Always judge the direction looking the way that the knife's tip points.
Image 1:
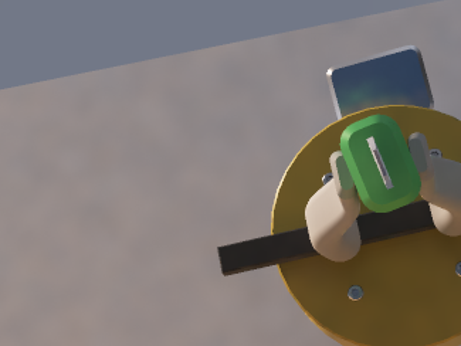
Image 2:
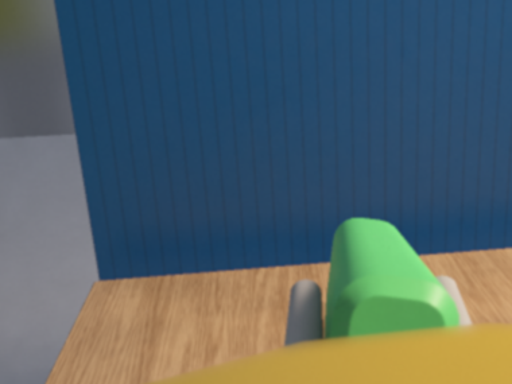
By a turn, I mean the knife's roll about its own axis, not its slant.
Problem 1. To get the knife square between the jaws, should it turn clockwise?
No
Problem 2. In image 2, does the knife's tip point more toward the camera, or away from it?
Away
